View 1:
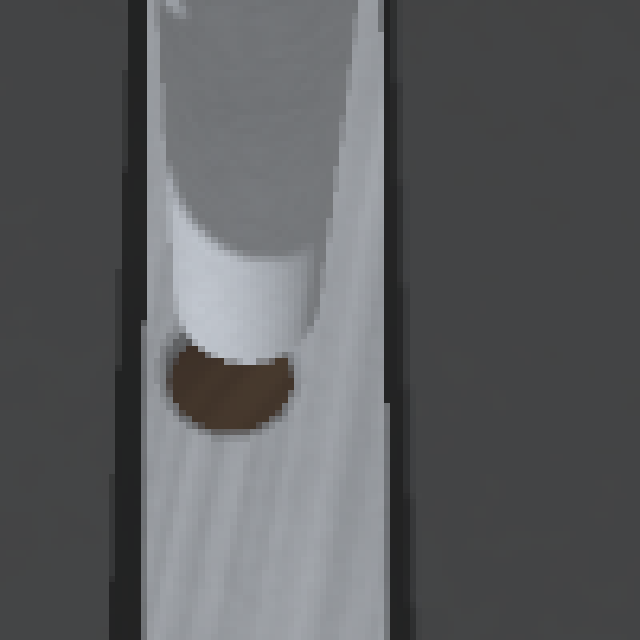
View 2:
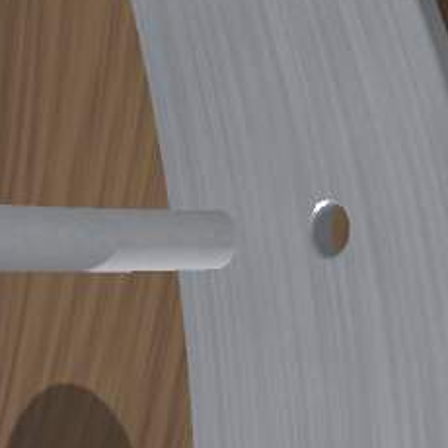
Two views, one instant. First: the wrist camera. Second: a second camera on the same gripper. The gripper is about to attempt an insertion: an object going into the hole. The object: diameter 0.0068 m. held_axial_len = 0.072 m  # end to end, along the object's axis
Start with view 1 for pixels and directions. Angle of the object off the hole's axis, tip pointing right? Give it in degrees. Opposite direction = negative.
-1
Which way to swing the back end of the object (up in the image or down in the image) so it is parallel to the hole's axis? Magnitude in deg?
1° down
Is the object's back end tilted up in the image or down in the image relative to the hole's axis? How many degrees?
1° up
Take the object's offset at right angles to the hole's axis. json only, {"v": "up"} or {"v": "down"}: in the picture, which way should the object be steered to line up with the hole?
{"v": "up"}
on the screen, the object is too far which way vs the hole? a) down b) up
a
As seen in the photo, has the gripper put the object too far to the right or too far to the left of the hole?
It has put it too far to the right.
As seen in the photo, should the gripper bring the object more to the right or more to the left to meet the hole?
It should bring it more to the left.
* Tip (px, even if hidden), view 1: x=247, y=297
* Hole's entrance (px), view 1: x=230, y=369
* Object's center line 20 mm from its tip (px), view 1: x=251, y=178
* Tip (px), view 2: x=221, y=239
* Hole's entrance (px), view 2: x=328, y=229
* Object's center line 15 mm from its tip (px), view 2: x=121, y=240
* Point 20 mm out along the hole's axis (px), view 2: x=223, y=233
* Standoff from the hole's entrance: 21.5 mm
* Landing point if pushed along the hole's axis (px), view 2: x=335, y=234
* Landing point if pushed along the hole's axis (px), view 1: x=247, y=390
